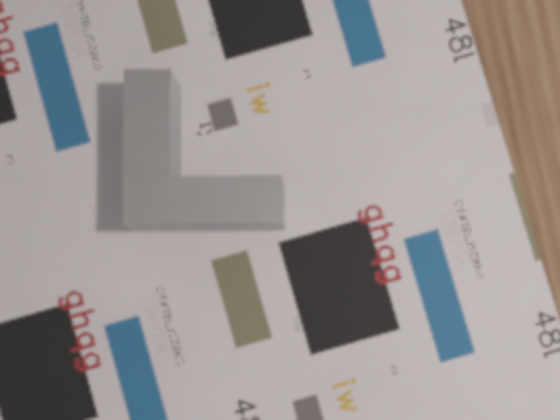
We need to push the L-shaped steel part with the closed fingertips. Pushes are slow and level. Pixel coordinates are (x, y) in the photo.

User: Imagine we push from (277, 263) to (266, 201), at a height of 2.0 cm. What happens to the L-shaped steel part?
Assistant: It slides, and turns counterclockwise by about 25° (seen from above).
